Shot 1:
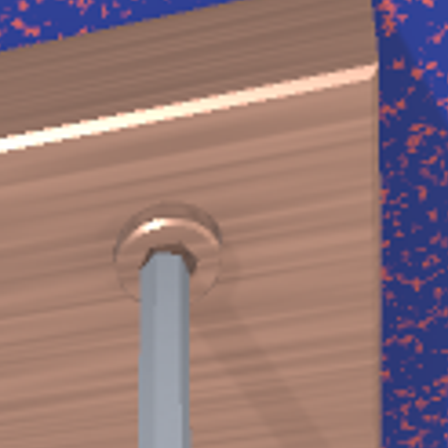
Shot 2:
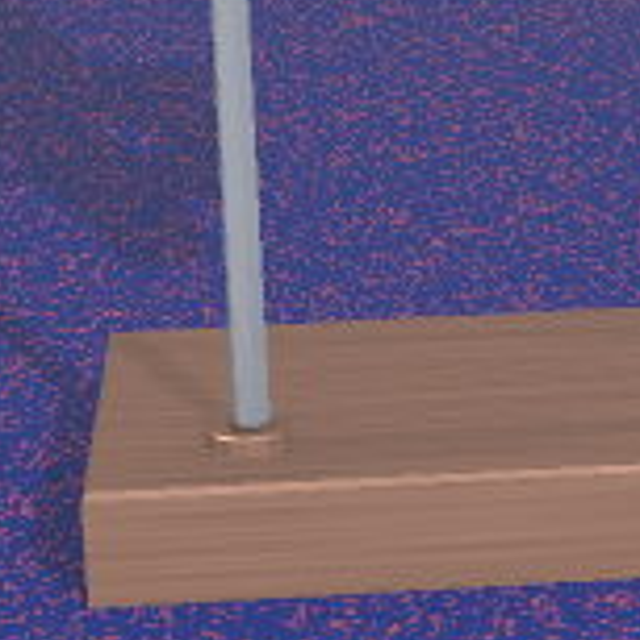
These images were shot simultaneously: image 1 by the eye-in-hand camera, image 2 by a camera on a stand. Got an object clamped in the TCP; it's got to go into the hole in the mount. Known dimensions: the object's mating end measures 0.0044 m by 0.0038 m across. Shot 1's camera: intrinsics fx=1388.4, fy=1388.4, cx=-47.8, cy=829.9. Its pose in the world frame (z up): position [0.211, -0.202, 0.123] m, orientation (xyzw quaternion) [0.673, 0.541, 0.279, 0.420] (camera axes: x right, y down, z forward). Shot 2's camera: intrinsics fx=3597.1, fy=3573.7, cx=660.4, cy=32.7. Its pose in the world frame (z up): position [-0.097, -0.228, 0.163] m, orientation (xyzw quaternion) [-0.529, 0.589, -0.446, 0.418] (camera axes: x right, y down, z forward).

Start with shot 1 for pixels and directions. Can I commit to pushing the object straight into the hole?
No. Roll the object 17 degrees counterclockwise, as seen from its tail end. Then slide it straight in.
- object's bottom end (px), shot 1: [164, 269]
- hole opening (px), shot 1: [168, 267]
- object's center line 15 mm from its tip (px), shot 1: [164, 388]
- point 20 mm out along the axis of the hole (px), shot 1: [168, 428]
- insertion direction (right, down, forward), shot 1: [0.08, -0.87, 0.49]
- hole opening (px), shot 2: [248, 423]
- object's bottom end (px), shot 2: [251, 422]
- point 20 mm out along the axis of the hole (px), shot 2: [240, 259]
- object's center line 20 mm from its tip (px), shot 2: [243, 258]
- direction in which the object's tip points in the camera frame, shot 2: [0.02, 0.97, 0.25]
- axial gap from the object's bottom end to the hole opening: 0.2 mm
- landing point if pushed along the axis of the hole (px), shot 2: [251, 423]
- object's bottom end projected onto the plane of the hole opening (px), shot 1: [164, 268]
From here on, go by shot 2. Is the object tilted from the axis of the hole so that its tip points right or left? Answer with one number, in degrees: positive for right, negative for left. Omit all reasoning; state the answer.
0
